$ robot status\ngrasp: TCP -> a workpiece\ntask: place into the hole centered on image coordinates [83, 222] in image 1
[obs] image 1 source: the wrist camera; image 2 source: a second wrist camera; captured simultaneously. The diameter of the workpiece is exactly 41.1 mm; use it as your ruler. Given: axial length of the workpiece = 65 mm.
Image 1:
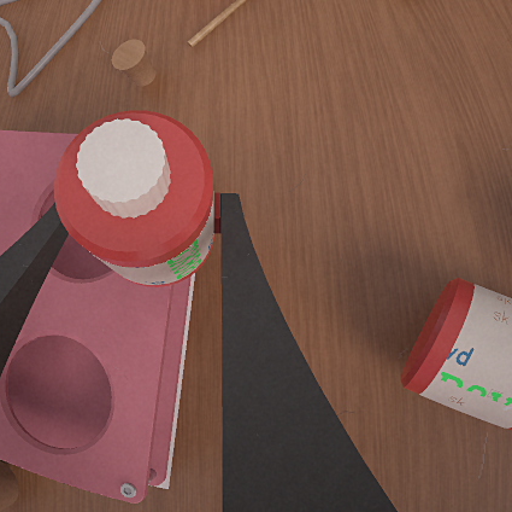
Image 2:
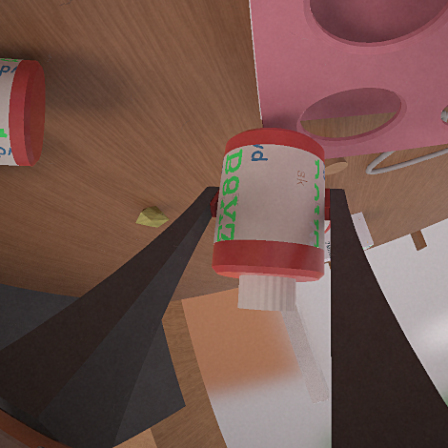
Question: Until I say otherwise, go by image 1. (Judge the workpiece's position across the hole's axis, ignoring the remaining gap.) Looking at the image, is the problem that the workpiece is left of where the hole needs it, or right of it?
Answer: It's right of it.
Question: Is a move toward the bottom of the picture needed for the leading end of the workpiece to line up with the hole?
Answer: No
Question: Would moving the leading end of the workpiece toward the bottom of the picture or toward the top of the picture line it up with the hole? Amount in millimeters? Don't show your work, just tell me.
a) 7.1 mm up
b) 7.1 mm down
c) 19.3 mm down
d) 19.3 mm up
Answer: a
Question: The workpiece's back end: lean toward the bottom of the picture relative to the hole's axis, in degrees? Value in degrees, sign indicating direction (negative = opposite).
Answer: +1
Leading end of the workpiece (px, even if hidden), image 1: [156, 231]
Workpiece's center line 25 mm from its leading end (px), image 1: [146, 210]
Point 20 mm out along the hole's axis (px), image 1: [60, 206]
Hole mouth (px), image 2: [352, 120]
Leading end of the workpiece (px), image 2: [275, 149]
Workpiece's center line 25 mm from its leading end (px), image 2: [271, 207]
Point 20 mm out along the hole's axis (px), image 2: [361, 160]
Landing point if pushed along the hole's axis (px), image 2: [272, 124]
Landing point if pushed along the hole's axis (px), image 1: [165, 239]
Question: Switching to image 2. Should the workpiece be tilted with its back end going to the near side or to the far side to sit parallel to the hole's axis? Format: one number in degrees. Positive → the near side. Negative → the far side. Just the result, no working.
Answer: -1
